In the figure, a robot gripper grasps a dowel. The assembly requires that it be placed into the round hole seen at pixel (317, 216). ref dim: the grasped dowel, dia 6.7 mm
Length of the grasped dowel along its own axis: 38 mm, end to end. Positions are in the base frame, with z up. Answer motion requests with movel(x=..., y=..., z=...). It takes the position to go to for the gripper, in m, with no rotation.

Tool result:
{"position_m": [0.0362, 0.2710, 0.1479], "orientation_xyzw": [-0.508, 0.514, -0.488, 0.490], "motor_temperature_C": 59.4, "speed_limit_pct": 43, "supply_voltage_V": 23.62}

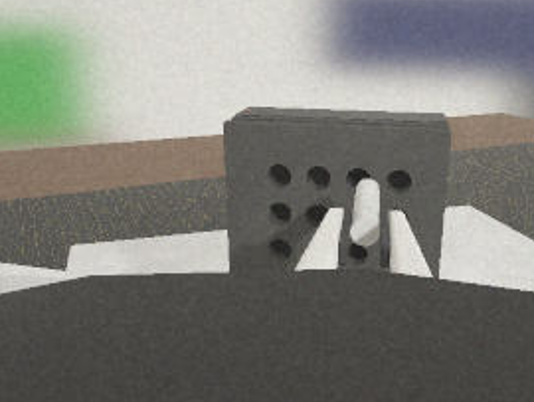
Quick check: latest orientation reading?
[-0.508, 0.514, -0.488, 0.490]
